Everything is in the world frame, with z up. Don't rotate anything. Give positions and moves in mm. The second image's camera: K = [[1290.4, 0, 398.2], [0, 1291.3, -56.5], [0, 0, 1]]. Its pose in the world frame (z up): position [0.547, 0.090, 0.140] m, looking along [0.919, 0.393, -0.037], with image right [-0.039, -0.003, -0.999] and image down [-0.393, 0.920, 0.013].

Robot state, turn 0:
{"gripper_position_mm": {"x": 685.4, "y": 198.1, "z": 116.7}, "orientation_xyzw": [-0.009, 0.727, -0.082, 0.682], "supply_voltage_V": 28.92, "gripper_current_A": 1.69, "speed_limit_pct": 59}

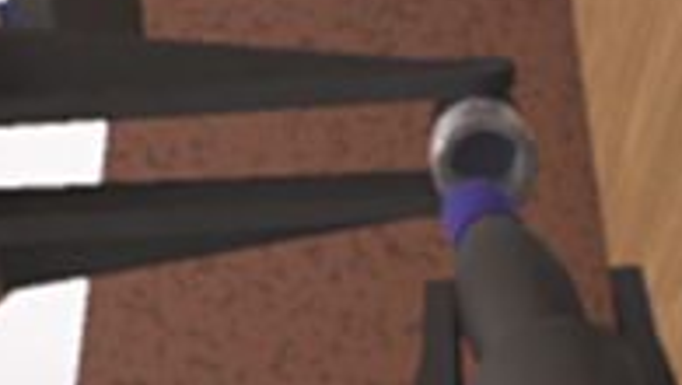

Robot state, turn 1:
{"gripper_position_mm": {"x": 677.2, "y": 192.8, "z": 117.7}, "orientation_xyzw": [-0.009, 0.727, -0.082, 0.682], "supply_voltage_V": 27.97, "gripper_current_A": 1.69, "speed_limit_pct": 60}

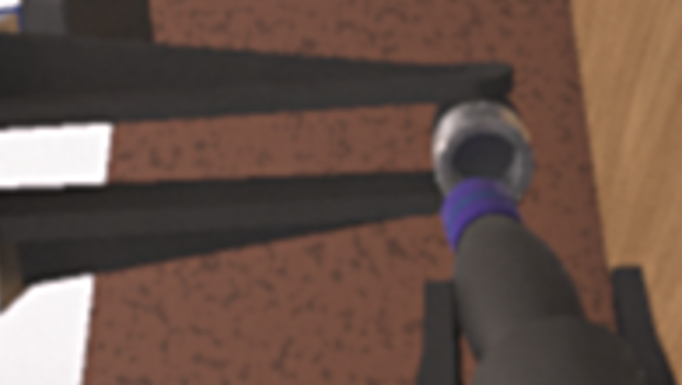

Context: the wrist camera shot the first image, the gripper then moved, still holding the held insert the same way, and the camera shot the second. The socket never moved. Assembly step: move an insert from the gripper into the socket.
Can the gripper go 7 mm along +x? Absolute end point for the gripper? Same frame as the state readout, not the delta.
{"x": 684.2, "y": 192.8, "z": 117.7}
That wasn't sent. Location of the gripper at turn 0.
{"x": 685.4, "y": 198.1, "z": 116.7}
